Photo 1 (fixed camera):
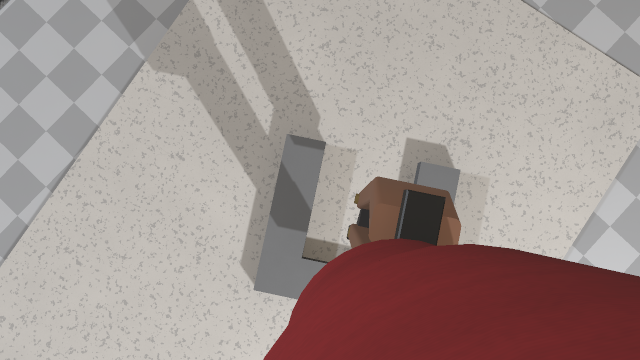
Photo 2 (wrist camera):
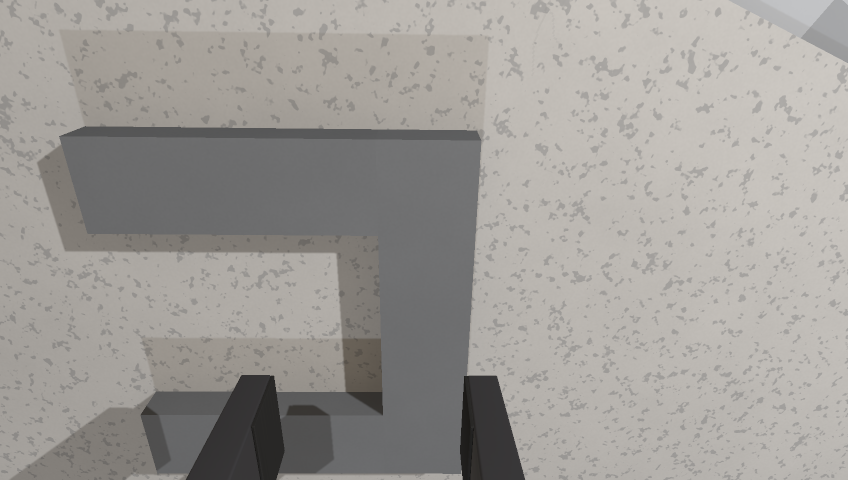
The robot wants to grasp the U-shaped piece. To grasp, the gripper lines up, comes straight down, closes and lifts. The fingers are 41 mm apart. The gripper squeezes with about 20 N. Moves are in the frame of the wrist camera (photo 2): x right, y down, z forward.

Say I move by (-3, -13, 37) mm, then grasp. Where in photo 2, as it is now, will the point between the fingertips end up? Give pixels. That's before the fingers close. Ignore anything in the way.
(373, 329)

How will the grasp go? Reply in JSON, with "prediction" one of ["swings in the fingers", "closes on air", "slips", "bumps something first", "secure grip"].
{"prediction": "bumps something first"}
